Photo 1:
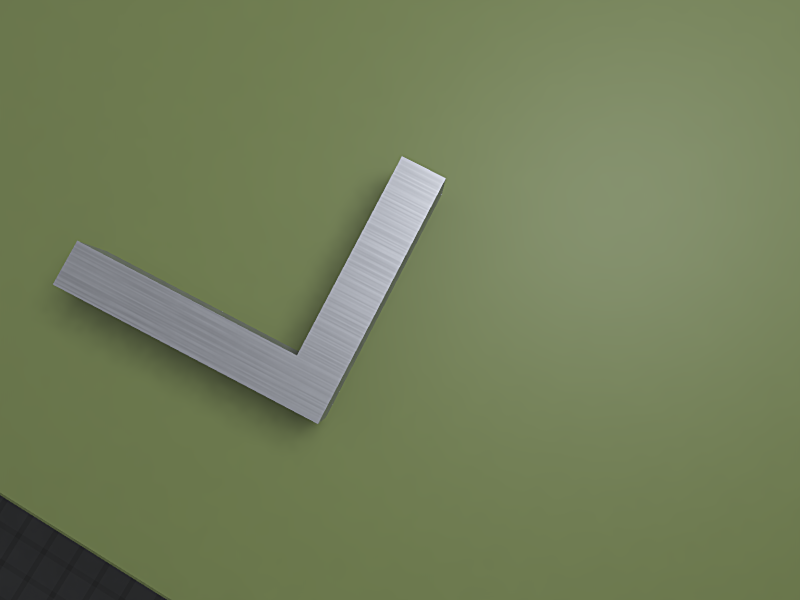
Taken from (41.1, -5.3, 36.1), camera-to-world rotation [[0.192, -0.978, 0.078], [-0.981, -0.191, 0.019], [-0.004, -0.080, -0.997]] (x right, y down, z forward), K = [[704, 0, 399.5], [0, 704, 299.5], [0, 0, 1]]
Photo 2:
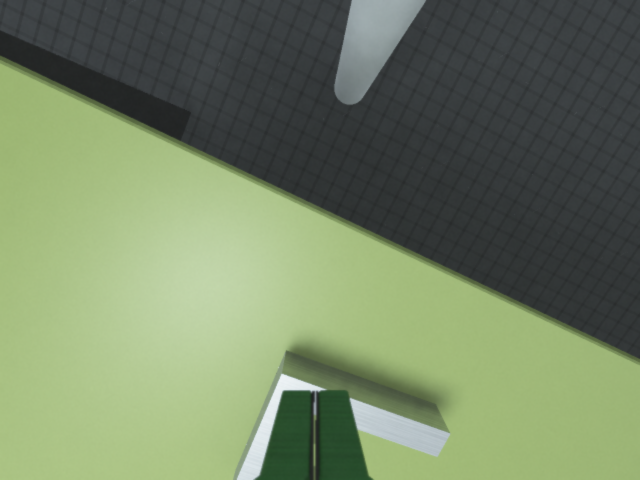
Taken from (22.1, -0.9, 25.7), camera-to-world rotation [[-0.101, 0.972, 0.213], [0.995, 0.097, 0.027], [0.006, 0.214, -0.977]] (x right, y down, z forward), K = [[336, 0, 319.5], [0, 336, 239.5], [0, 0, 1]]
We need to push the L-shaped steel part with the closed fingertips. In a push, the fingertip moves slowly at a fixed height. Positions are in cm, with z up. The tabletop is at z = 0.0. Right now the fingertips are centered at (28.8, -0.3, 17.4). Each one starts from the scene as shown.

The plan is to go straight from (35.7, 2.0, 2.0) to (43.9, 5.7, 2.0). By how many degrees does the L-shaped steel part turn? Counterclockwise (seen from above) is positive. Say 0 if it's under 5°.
-28

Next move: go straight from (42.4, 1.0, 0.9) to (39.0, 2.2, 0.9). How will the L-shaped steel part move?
It slides along with almost no turn.

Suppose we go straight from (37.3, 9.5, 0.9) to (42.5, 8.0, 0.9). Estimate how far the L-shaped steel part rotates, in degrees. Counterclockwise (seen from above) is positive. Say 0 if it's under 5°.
-16

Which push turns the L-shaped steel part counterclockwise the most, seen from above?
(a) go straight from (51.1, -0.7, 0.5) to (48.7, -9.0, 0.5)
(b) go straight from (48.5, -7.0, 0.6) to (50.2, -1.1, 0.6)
(b)

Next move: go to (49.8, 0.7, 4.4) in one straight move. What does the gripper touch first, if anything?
Nothing

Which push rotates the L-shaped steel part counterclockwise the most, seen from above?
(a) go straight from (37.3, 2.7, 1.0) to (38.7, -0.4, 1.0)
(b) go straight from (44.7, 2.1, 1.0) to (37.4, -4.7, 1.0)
(a)

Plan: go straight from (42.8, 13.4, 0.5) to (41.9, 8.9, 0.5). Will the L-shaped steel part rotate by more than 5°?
No.

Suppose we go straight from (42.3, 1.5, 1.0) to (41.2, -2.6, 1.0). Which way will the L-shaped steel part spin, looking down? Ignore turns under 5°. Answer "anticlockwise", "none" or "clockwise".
none

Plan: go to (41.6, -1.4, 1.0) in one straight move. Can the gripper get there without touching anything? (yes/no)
no

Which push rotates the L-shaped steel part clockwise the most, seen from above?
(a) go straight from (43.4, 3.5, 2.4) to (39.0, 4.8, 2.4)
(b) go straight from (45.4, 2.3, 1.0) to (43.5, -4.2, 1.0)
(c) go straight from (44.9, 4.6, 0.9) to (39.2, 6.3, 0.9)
(b)
